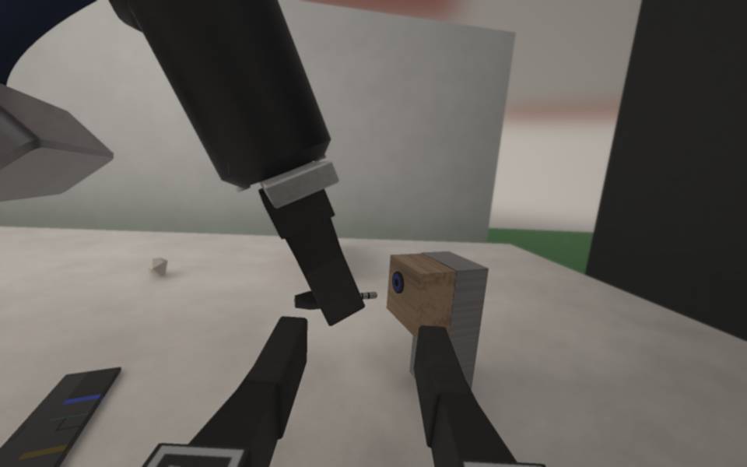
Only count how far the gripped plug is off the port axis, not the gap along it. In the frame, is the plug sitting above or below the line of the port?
Below

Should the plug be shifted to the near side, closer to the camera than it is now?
Yes

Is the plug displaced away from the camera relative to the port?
Yes

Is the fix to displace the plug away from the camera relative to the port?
No
